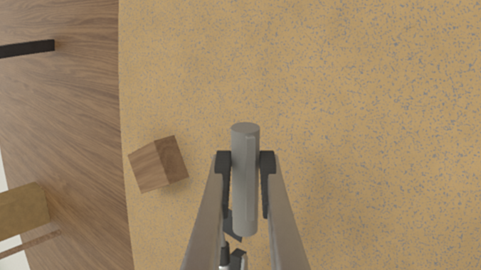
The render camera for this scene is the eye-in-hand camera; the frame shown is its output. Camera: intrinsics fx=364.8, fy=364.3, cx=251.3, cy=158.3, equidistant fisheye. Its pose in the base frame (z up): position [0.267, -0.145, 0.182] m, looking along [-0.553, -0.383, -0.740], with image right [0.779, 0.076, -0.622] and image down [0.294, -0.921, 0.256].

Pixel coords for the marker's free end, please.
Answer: [221, 233]
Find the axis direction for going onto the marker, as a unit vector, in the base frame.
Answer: [0.00, -0.99, -0.11]
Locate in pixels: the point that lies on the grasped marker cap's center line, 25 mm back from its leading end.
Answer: [245, 186]
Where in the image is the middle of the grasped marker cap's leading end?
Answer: [245, 229]
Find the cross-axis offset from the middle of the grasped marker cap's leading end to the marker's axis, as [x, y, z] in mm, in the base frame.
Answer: [-12.7, -0.4, 3.6]
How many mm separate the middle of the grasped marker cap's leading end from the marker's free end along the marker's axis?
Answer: 6.6 mm
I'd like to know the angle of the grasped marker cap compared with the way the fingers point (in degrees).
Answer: 90 degrees
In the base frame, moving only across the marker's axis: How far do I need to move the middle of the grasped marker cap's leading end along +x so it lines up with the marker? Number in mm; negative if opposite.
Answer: -12.7
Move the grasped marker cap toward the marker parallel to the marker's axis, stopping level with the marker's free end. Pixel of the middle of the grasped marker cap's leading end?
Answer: [245, 239]
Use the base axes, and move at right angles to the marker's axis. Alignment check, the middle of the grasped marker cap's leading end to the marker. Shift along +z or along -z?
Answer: +z
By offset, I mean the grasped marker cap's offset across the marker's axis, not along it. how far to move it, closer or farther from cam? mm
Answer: farther, 5.8 mm
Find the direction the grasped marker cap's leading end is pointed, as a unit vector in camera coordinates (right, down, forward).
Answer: [-0.01, 0.89, 0.46]
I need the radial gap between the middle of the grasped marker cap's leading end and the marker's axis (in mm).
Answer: 13.2 mm
